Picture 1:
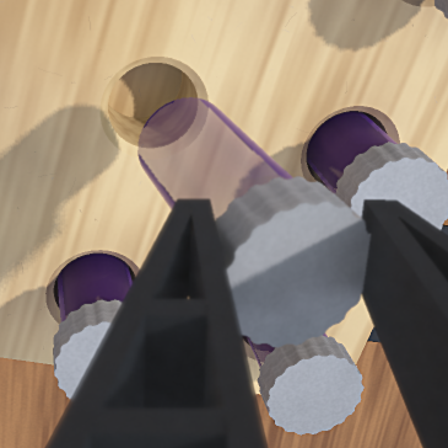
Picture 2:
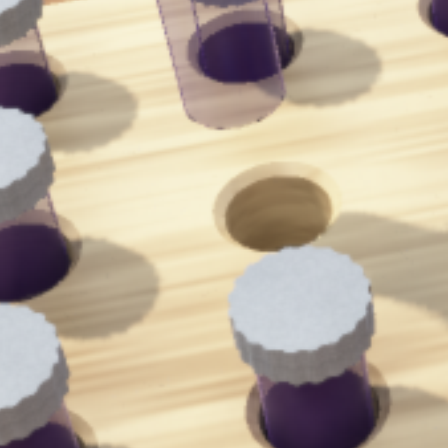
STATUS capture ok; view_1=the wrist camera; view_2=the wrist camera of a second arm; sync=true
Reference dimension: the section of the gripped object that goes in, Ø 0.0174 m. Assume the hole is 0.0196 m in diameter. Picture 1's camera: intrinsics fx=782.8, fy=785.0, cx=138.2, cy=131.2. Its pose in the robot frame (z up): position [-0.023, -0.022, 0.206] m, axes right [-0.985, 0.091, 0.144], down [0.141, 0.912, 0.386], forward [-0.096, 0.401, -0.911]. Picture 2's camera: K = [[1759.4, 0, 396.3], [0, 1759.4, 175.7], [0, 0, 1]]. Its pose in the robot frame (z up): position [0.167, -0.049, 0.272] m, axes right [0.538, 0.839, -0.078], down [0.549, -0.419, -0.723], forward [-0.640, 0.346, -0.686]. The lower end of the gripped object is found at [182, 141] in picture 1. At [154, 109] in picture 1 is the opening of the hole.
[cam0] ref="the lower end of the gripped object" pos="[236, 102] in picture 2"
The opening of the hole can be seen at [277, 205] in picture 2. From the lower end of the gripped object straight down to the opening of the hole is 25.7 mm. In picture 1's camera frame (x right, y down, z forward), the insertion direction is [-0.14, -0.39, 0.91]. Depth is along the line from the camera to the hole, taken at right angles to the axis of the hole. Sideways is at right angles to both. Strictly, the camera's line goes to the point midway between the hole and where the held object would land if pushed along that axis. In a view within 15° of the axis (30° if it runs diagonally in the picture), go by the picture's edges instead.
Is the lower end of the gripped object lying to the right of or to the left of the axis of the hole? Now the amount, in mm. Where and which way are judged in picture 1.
2 mm right
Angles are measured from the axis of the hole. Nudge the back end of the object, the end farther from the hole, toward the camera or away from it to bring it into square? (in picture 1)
Toward the camera
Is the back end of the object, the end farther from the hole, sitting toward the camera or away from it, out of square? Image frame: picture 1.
Away from it
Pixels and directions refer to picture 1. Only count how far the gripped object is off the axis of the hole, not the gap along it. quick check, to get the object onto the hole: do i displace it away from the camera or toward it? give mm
away from the camera, 3 mm
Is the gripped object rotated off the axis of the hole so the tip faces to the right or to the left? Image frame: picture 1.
Left
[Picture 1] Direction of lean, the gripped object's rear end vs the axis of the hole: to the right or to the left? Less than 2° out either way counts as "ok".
Right
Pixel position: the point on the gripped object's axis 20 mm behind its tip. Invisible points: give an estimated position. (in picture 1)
[225, 190]
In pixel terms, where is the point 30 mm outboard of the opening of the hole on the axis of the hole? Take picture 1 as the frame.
[182, 170]
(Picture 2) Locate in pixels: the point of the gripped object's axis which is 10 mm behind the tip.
[224, 52]
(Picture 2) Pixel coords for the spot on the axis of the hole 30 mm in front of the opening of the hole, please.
[254, 78]
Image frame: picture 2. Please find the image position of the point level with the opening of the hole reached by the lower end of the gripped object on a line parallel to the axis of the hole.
[256, 211]
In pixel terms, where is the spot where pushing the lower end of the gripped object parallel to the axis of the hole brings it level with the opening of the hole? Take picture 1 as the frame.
[158, 92]
